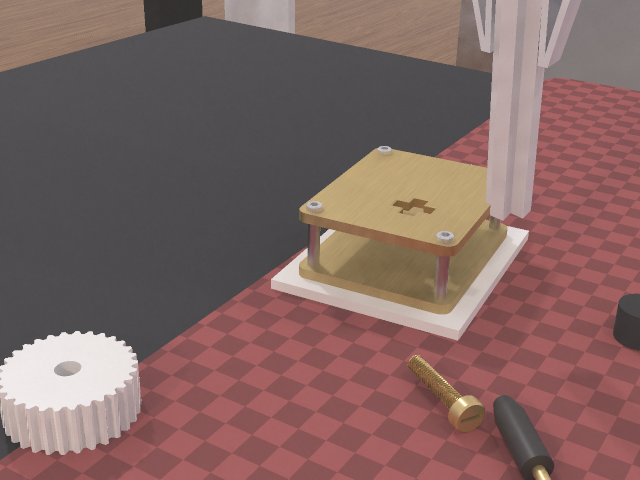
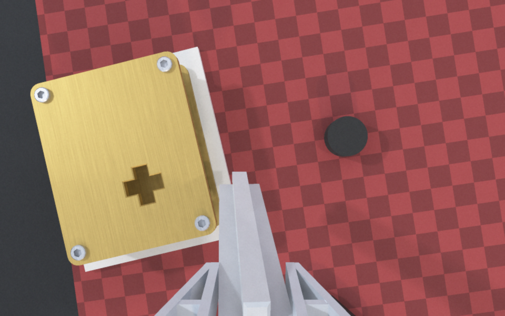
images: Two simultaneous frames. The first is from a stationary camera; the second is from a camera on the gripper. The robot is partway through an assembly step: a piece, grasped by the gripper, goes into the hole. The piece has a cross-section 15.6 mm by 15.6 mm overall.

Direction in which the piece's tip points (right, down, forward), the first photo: [0.08, 0.73, 0.68]
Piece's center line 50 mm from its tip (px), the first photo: (516, 92)
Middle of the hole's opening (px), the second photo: (143, 185)
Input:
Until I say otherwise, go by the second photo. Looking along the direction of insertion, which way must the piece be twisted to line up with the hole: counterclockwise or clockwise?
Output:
counterclockwise
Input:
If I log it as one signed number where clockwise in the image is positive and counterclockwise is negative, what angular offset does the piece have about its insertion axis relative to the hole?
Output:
14°
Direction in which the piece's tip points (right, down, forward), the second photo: [-0.07, -0.26, 0.96]
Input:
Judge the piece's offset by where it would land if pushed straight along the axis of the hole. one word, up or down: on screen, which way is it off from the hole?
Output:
down
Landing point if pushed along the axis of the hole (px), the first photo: (503, 239)
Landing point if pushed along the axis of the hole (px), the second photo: (241, 188)
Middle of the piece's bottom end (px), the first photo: (507, 207)
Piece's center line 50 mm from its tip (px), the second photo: (246, 247)
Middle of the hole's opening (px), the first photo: (413, 206)
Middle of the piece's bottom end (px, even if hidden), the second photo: (239, 190)
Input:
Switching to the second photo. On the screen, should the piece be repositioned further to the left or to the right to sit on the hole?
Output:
It should be repositioned further to the left.
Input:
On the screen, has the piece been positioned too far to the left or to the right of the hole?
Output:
It has been positioned too far to the right.
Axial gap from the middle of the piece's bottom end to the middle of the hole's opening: 13.1 mm
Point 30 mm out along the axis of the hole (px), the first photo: (418, 134)
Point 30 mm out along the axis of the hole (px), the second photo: (120, 188)
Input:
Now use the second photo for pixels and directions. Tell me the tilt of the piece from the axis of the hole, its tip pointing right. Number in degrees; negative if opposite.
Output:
-6
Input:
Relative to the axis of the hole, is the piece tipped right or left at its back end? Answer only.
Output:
Right
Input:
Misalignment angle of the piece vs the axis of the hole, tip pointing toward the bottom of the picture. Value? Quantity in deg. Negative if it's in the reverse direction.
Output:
-16
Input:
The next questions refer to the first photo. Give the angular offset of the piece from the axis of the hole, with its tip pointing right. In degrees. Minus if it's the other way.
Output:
3
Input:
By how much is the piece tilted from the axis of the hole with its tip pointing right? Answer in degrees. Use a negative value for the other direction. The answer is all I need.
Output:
3
